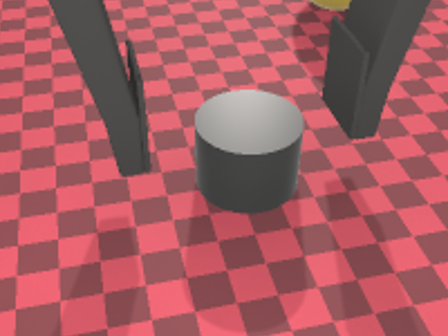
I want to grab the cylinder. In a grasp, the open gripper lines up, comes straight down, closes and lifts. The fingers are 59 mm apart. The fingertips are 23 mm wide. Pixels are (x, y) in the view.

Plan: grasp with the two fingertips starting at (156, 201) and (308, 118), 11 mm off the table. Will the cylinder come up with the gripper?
Yes.
